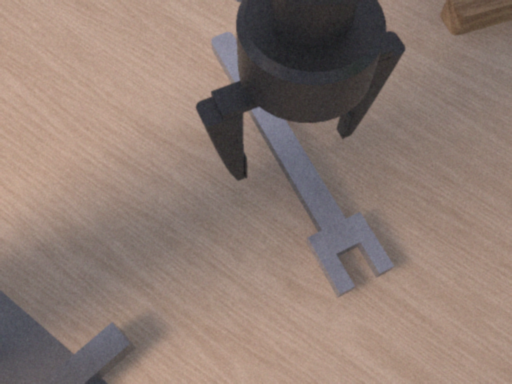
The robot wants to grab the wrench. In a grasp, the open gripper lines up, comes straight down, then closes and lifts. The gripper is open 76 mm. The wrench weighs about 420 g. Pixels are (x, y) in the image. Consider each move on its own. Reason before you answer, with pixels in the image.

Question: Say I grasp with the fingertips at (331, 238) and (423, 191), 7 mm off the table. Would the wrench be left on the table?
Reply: Way in: a finger hits the wrench at (334, 242).
Answer: Yes

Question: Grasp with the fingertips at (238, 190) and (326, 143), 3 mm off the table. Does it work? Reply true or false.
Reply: Way in: clear.
The fingers overlap it by 8 mm from their tips.
Width at the pads: 18 mm
Once gripped, the pads press on it head-on.
Weight: about 420 g
Center of mass: (292, 159), 0 mm horizontally from the middle of where it's gripped
The pads can hold that.
Answer: true
